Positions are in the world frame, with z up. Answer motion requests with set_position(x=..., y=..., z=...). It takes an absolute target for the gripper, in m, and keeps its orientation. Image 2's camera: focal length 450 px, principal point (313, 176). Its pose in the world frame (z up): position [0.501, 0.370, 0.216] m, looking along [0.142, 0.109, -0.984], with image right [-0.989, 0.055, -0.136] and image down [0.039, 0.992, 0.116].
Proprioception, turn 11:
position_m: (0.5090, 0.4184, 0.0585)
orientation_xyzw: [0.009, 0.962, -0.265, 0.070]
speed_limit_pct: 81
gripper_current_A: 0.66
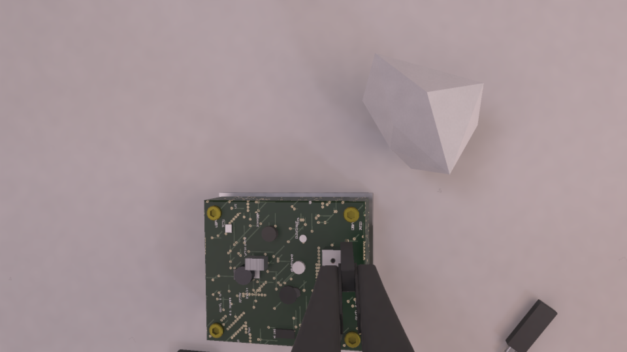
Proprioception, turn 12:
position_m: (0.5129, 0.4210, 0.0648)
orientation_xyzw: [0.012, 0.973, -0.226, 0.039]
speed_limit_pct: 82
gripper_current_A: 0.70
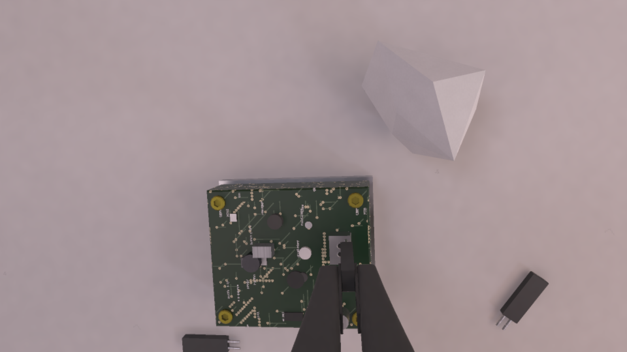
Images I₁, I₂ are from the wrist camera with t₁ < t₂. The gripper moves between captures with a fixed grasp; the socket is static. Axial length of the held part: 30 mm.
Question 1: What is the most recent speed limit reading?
82%
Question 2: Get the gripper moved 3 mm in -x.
set_position(x=0.5099, y=0.4210, z=0.0648)
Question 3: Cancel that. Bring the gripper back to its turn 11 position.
set_position(x=0.5090, y=0.4184, z=0.0585)
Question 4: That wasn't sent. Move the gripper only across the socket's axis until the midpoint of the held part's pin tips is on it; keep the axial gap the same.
set_position(x=0.5163, y=0.4254, z=0.0648)
